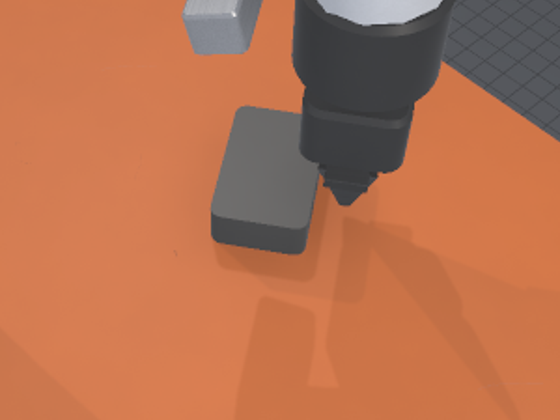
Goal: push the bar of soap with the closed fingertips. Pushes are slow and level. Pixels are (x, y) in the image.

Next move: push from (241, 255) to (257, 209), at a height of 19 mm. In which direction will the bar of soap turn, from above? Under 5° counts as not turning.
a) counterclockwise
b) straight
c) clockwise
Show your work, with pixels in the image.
In the image, it goes mostly up.
The center of mass is at (269, 178). Projected to the push's height, it's at (270, 169).
The push's line passes through the center of mass.
Pushing up, through the center of mass, slides it with almost no turn.
Answer: b
